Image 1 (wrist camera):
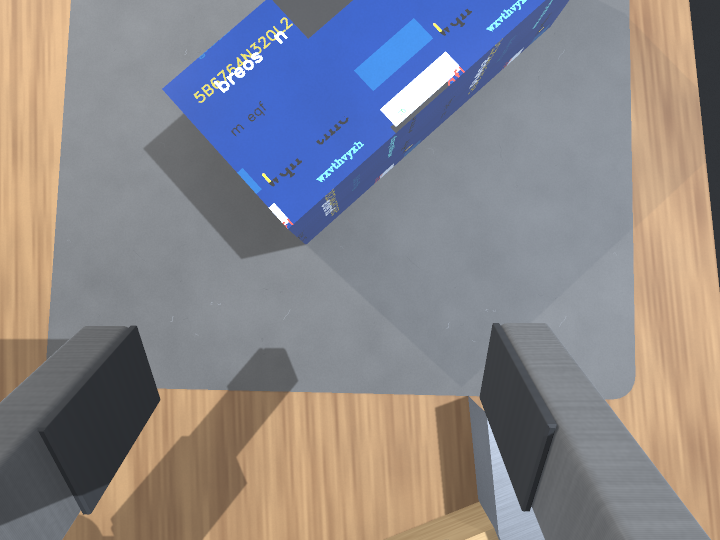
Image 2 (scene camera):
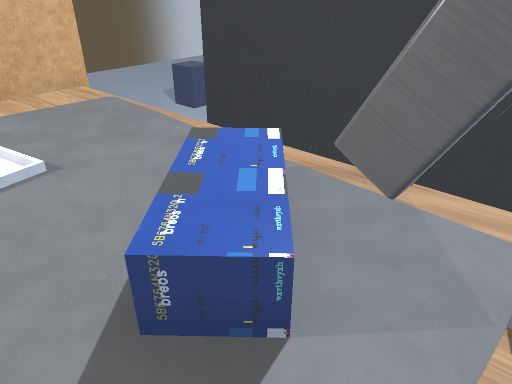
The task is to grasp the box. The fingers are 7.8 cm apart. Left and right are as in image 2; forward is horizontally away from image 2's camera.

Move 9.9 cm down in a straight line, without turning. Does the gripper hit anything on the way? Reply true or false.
false
